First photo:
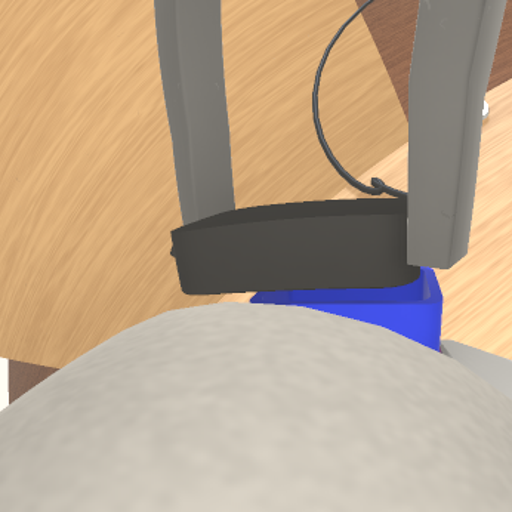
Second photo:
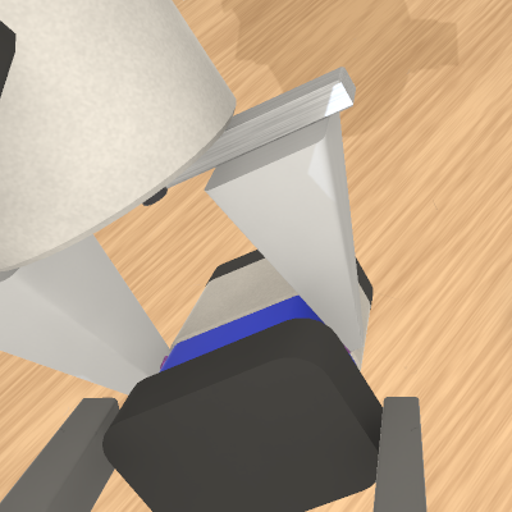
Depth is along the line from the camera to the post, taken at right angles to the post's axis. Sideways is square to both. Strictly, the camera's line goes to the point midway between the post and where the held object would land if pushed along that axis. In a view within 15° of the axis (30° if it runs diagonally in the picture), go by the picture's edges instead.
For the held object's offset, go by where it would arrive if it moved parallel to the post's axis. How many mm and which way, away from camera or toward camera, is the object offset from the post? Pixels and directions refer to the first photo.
3.4 mm toward the camera.
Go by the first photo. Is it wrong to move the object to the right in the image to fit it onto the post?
No
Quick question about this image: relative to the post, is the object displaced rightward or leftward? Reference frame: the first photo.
It's displaced leftward.
